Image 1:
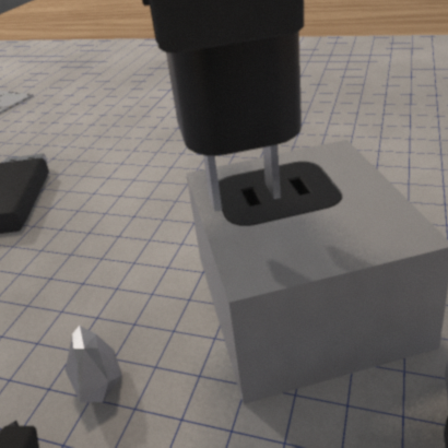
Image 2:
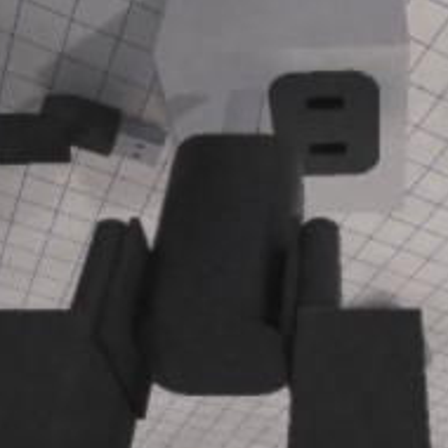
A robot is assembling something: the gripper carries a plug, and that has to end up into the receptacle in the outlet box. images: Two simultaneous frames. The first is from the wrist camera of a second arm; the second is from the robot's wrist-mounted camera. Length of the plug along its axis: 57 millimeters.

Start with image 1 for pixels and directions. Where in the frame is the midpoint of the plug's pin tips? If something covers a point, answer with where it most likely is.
[244, 197]
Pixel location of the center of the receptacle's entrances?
[275, 190]
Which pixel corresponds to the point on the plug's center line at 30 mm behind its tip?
[231, 64]
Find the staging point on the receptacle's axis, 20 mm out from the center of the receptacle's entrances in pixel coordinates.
[270, 118]
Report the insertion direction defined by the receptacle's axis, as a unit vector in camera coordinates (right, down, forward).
[0.10, 0.86, 0.50]
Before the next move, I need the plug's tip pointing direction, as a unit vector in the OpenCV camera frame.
[0.09, 0.85, 0.52]
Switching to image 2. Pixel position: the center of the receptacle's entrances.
[326, 127]
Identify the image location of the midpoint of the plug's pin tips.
[251, 117]
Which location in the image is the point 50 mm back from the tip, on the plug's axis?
[220, 322]
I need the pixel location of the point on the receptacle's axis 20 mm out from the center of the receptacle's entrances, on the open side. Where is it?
[326, 191]
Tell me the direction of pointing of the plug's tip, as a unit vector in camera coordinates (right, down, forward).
[0.00, -0.76, 0.65]
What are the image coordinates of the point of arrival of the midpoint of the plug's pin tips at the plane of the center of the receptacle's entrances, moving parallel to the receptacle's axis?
[254, 87]
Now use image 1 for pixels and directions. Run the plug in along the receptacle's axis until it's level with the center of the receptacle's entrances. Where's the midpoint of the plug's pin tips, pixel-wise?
[248, 234]
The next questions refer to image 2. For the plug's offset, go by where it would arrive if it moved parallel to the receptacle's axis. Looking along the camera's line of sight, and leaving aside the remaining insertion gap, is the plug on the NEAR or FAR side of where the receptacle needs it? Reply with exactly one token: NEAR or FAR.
NEAR
